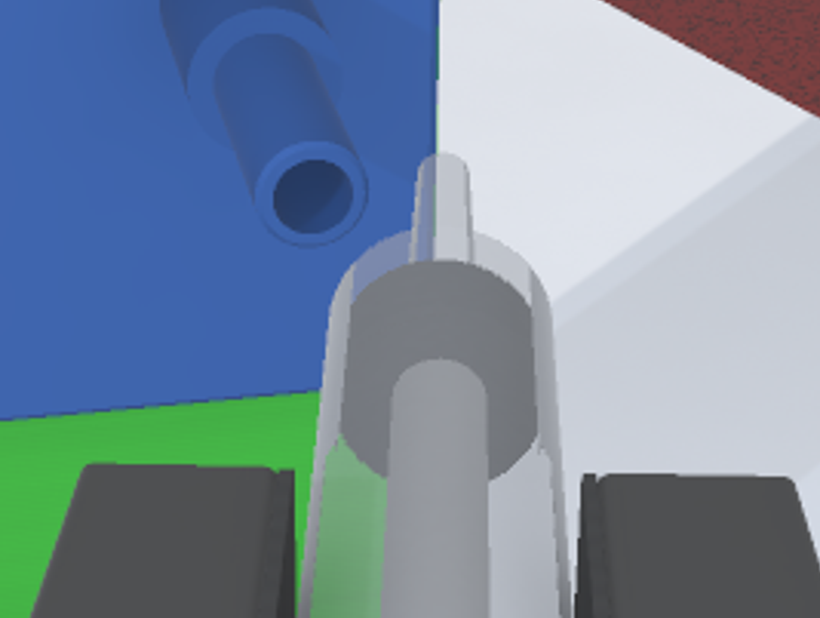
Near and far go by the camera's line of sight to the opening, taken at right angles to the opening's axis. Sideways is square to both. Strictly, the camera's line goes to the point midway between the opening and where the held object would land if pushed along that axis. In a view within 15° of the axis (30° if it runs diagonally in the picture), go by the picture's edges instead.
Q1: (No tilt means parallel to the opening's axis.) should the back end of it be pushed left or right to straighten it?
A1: right
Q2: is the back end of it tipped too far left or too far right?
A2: left
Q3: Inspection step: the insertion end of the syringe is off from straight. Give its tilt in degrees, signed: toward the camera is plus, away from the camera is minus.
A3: -6°
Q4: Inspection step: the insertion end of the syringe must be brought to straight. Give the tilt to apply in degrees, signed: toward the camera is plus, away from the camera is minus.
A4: 6°
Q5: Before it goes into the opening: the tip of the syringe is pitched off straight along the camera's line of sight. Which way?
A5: Away from the lens
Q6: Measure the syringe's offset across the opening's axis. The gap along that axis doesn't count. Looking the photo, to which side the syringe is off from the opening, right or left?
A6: Right
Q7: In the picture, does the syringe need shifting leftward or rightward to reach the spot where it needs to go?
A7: It needs shifting leftward.
